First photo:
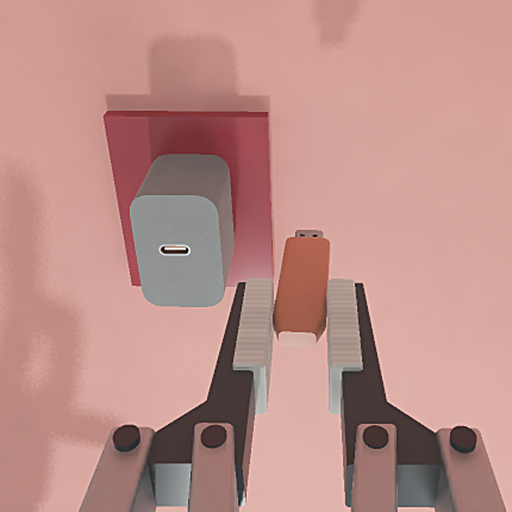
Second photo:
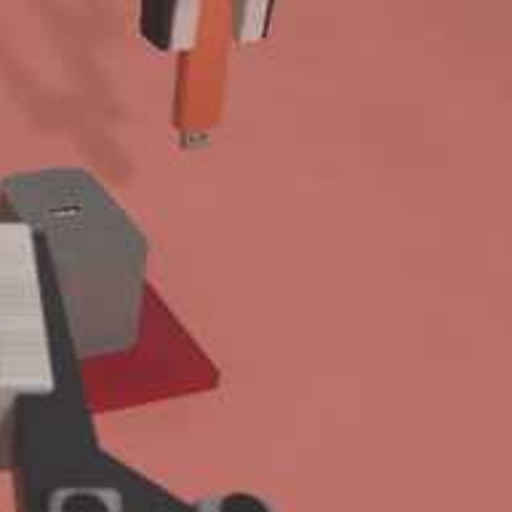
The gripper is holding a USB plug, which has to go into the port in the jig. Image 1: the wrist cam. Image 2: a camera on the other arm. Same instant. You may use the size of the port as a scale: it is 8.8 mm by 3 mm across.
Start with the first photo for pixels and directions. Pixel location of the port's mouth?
[174, 250]
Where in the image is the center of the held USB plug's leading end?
[309, 232]
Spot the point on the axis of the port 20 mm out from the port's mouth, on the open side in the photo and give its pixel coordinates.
[160, 289]
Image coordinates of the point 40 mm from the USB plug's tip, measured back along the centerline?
[299, 323]
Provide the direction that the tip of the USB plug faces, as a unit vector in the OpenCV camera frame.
[0.06, -0.48, 0.87]
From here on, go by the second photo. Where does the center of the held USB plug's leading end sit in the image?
[193, 146]
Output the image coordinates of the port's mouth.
[64, 210]
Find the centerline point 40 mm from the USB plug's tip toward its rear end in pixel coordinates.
[207, 10]
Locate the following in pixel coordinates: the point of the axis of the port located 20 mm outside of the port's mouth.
[71, 141]
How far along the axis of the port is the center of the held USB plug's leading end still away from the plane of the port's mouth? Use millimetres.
6.4 mm
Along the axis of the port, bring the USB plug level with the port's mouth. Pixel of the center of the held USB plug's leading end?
[190, 167]
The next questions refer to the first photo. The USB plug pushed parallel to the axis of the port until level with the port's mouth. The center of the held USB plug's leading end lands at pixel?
[309, 221]
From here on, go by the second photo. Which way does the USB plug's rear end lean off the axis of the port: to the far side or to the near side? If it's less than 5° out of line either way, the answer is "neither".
neither
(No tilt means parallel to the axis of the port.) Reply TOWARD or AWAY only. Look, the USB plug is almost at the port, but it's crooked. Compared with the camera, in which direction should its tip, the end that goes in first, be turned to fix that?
TOWARD
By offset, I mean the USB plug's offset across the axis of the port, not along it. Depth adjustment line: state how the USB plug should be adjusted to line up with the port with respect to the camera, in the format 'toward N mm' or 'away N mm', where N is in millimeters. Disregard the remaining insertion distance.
toward 30.7 mm
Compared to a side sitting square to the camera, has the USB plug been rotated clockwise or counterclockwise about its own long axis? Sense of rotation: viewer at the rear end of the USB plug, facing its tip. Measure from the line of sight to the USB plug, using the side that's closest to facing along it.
counterclockwise
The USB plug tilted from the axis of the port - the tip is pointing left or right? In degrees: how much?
right, 3°
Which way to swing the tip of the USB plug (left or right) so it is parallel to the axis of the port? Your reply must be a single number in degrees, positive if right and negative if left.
-3
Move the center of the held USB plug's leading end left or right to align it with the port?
left
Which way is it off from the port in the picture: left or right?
Right
